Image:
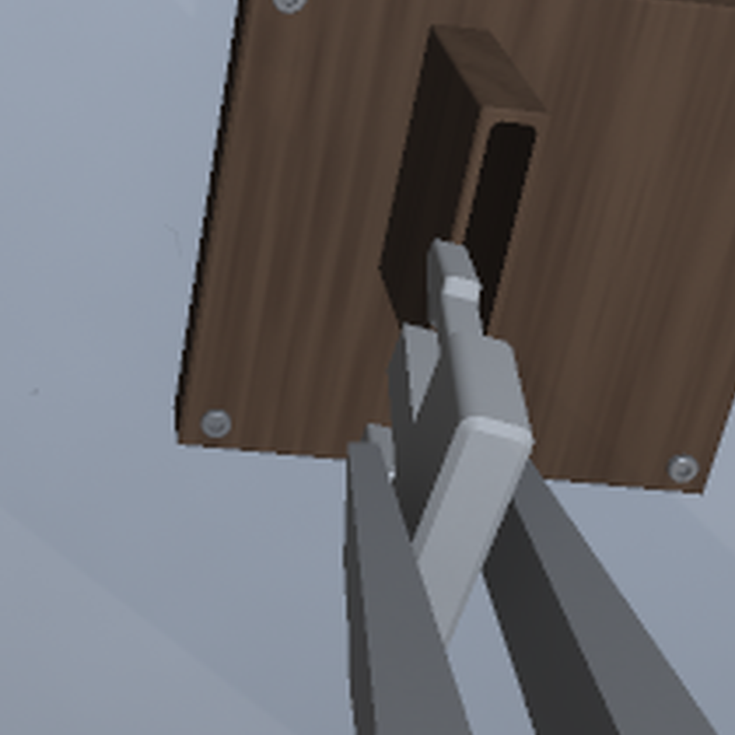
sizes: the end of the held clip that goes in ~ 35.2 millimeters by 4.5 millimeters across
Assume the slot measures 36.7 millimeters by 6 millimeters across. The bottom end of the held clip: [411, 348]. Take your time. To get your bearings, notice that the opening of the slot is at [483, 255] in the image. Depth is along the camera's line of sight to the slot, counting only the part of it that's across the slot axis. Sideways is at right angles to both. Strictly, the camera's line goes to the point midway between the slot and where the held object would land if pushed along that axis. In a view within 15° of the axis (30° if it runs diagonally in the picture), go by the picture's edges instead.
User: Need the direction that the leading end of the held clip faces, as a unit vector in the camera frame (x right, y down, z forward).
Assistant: [0.11, -0.41, 0.91]

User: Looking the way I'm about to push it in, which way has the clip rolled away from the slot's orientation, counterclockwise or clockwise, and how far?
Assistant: Clockwise, 6°.

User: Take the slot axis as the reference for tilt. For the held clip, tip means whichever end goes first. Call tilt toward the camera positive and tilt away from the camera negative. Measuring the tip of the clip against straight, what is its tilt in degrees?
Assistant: -4°

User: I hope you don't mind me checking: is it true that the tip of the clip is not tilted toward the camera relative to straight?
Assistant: Yes

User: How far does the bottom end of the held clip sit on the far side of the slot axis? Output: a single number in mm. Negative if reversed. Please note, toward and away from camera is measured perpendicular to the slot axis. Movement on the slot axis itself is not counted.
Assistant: 7

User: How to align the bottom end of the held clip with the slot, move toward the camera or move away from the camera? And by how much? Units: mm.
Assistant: 7 mm toward

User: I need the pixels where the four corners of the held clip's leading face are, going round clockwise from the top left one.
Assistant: [433, 238], [468, 247], [391, 452], [359, 443]

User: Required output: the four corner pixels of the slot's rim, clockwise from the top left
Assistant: [491, 120], [539, 125], [475, 380], [431, 375]

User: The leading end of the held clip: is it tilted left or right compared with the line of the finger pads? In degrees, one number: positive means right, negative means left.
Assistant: 7

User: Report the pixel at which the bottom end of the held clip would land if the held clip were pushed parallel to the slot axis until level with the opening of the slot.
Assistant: [408, 338]

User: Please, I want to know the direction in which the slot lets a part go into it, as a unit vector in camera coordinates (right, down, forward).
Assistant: [-0.02, -0.42, 0.91]

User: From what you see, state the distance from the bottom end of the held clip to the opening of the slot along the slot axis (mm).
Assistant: 3

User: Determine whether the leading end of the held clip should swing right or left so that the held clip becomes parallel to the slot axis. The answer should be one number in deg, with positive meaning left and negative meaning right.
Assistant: 6

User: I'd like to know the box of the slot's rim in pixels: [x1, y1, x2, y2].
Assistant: [431, 120, 539, 380]

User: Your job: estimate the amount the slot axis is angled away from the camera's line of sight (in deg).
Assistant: 30

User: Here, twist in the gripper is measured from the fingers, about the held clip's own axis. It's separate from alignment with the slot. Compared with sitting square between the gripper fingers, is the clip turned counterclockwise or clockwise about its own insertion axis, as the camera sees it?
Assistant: Clockwise
